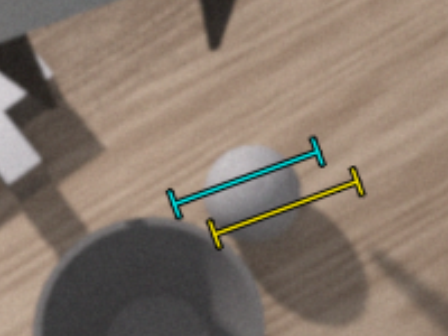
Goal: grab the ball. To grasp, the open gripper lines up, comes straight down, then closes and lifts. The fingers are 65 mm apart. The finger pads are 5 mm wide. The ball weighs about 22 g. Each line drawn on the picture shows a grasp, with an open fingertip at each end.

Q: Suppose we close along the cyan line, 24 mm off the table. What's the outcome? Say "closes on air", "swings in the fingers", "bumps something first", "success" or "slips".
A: success
